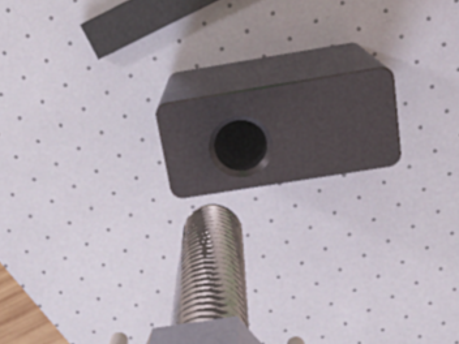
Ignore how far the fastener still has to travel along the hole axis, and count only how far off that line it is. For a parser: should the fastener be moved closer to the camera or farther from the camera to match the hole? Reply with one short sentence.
It should be moved closer to the camera.
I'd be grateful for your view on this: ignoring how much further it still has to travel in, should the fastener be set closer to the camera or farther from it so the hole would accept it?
closer
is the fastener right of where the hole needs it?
no
